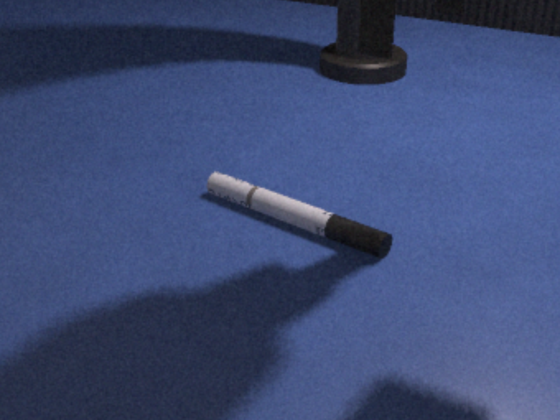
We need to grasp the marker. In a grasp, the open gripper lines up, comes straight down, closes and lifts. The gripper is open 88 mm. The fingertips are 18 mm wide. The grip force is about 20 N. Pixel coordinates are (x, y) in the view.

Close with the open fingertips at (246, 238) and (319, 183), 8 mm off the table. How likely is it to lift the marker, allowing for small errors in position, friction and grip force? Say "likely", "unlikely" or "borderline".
likely
